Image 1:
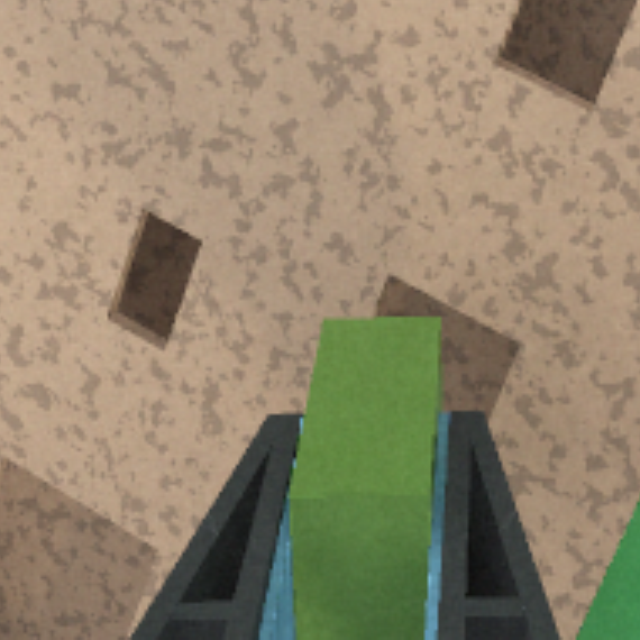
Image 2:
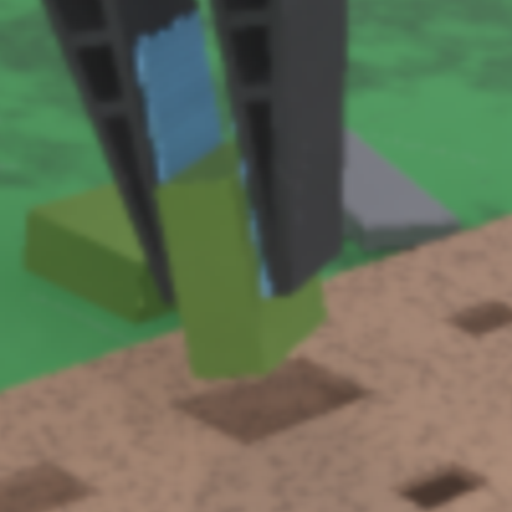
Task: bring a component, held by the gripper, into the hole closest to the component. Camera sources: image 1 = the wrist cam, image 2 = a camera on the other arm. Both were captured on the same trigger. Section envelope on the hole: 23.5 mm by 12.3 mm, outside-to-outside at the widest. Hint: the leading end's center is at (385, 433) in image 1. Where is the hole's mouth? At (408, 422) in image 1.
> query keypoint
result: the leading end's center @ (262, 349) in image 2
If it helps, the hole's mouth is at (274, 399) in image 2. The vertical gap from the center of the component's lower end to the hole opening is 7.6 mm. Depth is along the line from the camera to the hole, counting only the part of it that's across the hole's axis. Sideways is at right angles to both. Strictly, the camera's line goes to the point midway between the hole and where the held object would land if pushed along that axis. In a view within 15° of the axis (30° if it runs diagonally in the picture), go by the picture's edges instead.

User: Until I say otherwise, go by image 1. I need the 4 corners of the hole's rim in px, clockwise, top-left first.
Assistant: (388, 273), (520, 344), (427, 568), (303, 496)
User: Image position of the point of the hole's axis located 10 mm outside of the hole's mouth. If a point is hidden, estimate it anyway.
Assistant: (359, 487)
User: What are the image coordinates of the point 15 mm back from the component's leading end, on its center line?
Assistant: (371, 556)
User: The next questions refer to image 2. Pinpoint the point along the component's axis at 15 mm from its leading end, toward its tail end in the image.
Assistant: (239, 224)
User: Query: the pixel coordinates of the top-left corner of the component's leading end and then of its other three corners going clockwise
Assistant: (192, 380), (257, 324), (328, 319), (266, 376)
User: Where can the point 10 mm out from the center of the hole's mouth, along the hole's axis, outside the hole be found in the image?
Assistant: (285, 322)
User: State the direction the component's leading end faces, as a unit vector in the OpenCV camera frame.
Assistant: [0.19, 0.92, 0.35]
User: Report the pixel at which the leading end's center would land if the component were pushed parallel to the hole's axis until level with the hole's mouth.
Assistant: (253, 407)
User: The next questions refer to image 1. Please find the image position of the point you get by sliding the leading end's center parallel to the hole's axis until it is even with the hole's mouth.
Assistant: (421, 387)
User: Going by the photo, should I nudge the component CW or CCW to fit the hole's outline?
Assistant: Nudge it 21° CW.
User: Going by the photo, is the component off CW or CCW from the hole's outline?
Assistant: It's off 21° CCW.
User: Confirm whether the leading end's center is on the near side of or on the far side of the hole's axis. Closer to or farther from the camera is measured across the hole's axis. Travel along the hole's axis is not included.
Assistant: near side
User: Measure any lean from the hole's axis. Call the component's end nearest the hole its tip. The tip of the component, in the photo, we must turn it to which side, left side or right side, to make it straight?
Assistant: right
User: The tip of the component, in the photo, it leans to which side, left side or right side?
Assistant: left
